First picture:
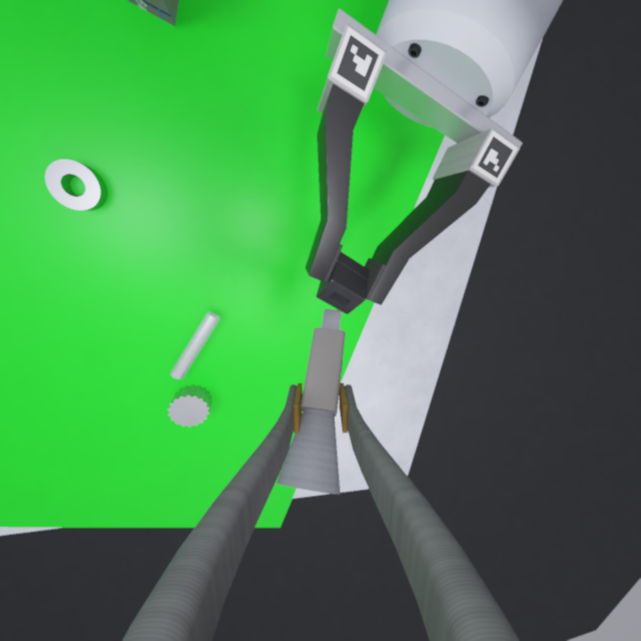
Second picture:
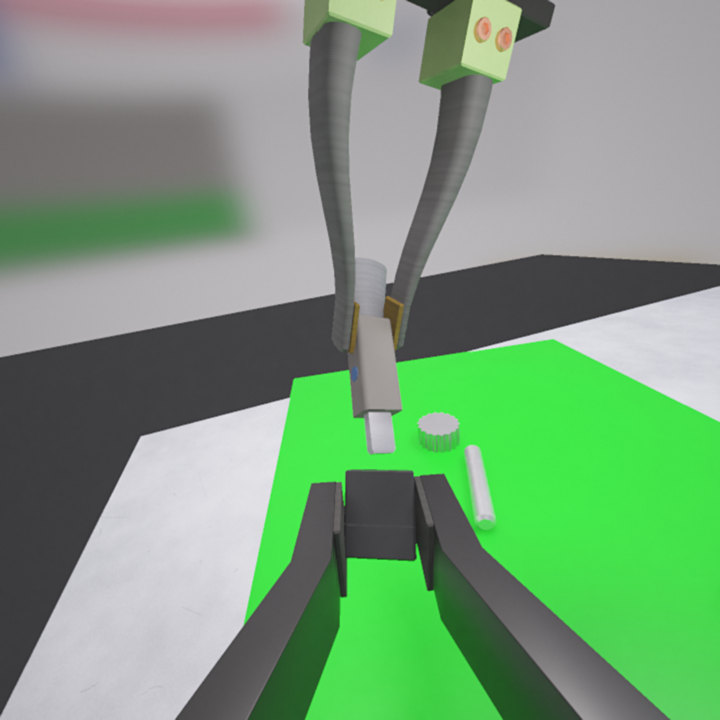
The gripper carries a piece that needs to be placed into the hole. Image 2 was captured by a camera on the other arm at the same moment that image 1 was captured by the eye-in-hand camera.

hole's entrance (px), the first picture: (339, 298)
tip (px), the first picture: (332, 311)
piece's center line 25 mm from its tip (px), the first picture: (326, 356)
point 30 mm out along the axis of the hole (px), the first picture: (329, 348)
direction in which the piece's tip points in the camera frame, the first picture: [0.14, -0.86, 0.50]
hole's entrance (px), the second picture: (380, 469)
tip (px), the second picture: (381, 453)
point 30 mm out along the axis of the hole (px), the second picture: (380, 379)
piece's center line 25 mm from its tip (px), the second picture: (374, 384)
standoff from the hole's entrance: 5 mm
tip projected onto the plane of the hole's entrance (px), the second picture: (381, 469)
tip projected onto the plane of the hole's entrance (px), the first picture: (334, 303)
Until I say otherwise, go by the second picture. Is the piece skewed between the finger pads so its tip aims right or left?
left
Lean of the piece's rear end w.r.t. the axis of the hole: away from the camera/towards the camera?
away
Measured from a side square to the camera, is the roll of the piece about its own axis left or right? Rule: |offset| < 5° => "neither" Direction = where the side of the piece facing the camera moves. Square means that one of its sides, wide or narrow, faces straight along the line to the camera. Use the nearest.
right
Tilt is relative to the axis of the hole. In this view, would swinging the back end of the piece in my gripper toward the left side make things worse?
Yes
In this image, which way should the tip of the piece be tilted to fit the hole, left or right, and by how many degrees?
Left, 6 degrees
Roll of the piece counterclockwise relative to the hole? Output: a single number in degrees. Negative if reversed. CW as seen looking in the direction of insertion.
30
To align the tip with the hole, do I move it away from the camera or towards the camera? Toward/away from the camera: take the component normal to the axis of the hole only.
towards
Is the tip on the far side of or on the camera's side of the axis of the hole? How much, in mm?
5 mm to the far side
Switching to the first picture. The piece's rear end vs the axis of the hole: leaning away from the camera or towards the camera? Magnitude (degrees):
7° away
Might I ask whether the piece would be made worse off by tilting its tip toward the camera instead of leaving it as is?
Yes
